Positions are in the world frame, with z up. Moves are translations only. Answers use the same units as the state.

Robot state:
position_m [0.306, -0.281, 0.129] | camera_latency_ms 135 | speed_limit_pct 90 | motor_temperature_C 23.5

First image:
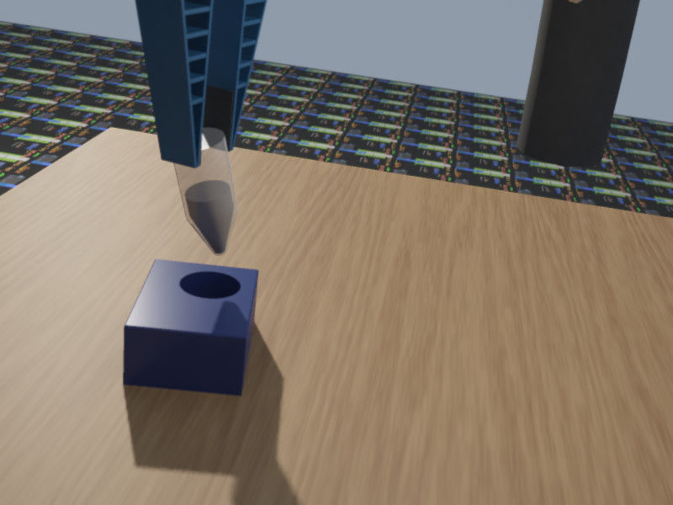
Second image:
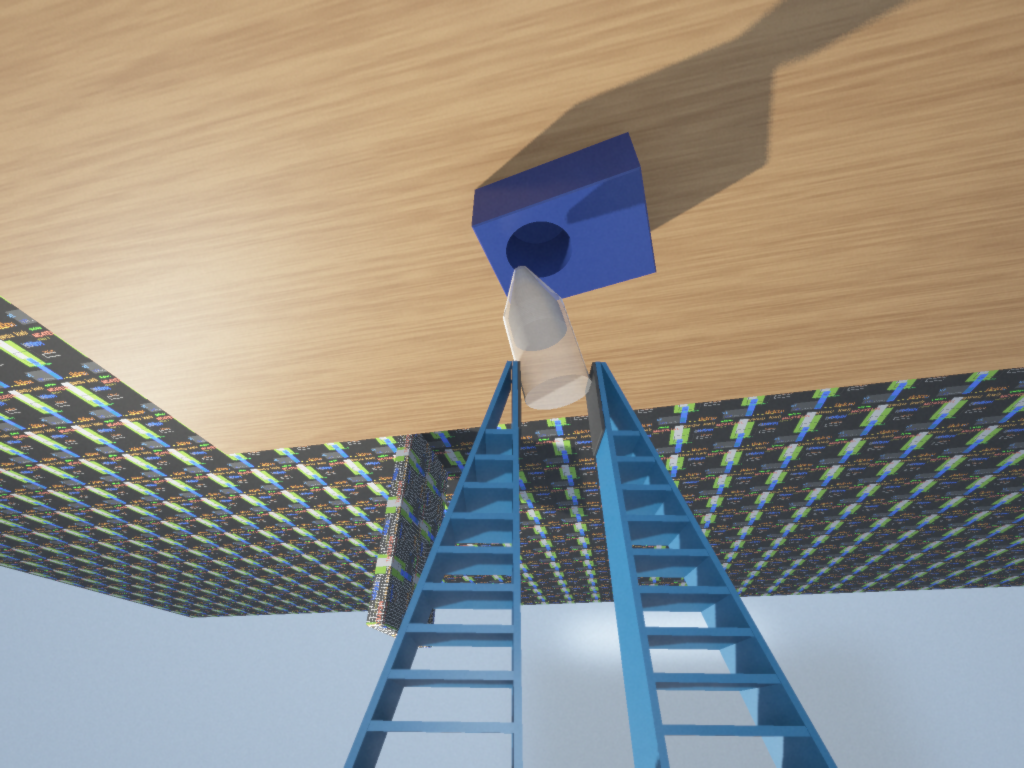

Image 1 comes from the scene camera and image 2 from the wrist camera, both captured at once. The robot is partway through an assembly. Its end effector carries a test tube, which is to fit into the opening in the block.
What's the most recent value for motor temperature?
23.5 C
